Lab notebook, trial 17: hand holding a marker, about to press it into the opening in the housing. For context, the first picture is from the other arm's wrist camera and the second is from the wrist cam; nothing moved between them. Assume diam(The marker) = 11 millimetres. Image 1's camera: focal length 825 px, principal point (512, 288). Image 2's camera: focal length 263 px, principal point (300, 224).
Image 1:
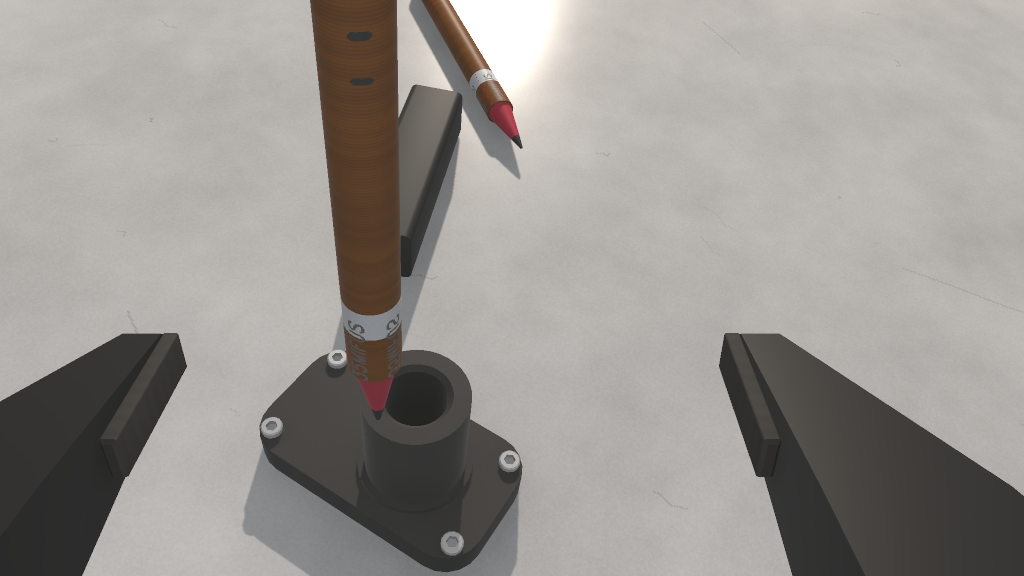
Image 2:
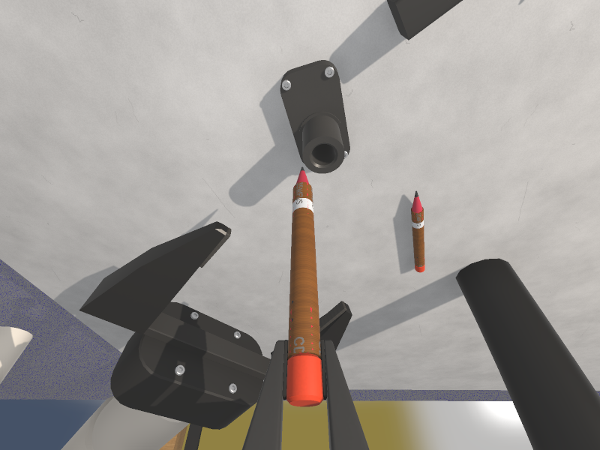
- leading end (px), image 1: (378, 418)
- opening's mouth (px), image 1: (416, 395)
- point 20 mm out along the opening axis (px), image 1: (416, 346)
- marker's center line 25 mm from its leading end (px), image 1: (374, 352)
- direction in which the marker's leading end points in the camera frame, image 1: [-0.09, 0.64, 0.76]
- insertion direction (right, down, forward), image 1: [-0.09, 0.64, 0.76]
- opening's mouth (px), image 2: (323, 156)
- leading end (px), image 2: (302, 167)
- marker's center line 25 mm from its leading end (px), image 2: (302, 192)
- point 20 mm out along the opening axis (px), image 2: (325, 173)
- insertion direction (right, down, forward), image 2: [0.00, -0.71, 0.71]
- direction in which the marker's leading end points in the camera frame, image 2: [0.00, -0.71, 0.71]
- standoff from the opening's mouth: 8.3 mm
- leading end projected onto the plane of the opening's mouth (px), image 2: (302, 160)
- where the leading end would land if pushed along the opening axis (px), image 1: (379, 436)

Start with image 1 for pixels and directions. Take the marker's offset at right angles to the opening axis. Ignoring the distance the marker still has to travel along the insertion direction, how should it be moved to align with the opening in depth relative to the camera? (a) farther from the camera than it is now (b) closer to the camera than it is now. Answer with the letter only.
a

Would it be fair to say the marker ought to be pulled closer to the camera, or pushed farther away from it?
pushed

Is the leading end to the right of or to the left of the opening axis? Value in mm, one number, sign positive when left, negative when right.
8.9

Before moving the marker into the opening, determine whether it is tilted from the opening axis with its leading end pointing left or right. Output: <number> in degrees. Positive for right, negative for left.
0
